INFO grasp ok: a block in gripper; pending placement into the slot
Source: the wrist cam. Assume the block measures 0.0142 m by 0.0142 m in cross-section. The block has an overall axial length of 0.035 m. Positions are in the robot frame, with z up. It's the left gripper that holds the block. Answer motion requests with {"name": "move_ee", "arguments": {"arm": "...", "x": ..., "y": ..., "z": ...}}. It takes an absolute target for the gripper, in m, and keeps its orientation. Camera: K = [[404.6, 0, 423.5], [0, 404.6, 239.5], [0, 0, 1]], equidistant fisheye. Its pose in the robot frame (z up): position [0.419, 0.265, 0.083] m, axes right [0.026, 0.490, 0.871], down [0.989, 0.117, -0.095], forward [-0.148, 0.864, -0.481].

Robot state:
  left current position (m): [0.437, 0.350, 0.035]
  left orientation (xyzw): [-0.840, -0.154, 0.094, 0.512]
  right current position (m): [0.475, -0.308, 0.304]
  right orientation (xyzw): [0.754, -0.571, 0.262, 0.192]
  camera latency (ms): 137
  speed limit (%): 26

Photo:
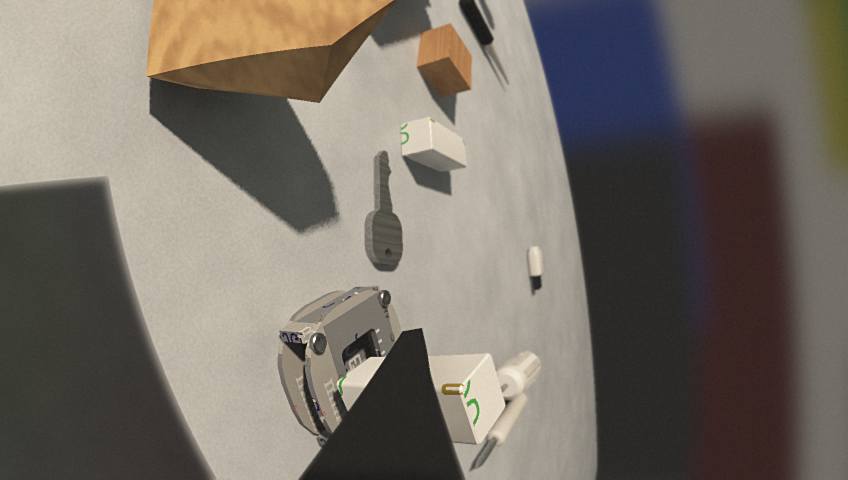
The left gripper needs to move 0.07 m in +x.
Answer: {"name": "move_ee", "arguments": {"arm": "left", "x": 0.507, "y": 0.350, "z": 0.035}}

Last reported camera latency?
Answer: 137 ms

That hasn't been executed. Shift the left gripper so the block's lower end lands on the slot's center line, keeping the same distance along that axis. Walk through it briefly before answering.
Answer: Now at [0.437, 0.350, 0.035]
Move by [-0.005, 0.011, 0.000]
x: 0.437 - 0.005 = 0.432
y: 0.350 + 0.011 = 0.361
z: 0.035 + 0.000 = 0.035
Final answer: {"name": "move_ee", "arguments": {"arm": "left", "x": 0.432, "y": 0.361, "z": 0.035}}
